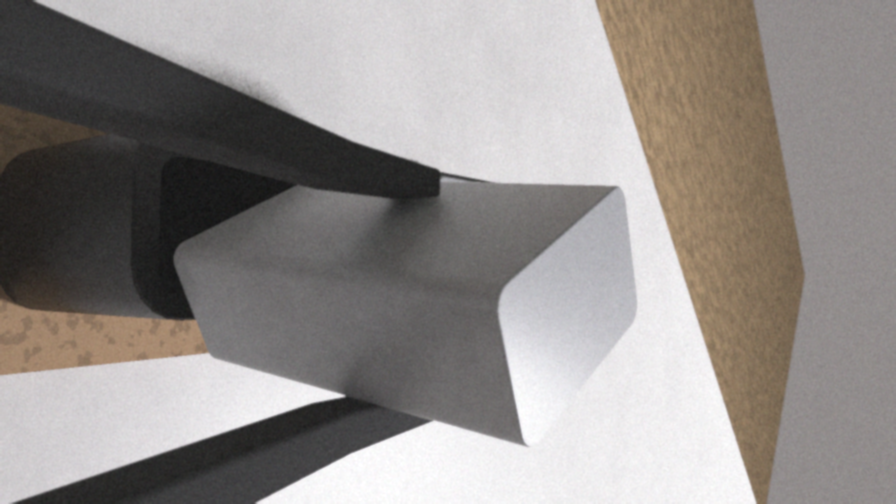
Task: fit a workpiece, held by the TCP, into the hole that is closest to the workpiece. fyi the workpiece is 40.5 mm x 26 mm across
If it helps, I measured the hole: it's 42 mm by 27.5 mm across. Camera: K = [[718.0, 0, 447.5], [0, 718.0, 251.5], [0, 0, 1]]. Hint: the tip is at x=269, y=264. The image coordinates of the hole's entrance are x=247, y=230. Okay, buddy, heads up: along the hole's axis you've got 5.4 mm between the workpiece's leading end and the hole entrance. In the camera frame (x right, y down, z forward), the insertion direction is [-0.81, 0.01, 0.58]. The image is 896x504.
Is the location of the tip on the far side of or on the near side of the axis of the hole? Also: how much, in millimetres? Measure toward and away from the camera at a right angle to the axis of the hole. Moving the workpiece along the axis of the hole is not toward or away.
far side, 1 mm

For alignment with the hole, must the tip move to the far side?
no

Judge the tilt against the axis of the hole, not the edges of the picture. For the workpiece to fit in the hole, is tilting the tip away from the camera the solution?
No

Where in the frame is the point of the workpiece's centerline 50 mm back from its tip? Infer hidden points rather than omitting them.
x=456, y=290

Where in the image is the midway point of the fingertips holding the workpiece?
x=417, y=293

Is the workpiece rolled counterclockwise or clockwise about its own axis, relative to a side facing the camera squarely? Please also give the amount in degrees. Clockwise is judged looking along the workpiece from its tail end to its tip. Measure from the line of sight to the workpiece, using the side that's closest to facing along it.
counterclockwise, 32 deg

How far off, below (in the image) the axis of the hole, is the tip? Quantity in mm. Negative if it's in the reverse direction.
7

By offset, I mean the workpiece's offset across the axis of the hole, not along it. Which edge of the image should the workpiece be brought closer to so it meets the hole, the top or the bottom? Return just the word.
top

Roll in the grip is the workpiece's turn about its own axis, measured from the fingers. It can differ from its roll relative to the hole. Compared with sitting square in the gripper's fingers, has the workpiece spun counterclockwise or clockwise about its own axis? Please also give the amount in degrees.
counterclockwise, 27 deg

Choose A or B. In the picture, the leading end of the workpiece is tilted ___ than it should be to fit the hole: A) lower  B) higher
B

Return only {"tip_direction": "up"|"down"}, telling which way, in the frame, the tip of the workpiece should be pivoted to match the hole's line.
{"tip_direction": "down"}

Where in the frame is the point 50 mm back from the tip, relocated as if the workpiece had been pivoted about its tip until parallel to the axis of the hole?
x=462, y=263

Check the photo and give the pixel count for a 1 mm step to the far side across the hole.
3.7

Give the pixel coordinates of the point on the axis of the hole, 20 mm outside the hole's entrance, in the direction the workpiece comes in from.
x=312, y=226

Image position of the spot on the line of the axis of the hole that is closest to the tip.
x=264, y=229

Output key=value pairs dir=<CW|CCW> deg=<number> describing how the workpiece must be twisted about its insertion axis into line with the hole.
dir=CW deg=27

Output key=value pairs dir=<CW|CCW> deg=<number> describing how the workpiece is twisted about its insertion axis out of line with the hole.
dir=CCW deg=27

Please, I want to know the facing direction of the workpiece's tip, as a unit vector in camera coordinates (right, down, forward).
[-0.79, -0.08, 0.61]

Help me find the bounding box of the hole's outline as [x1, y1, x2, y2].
[158, 153, 319, 296]
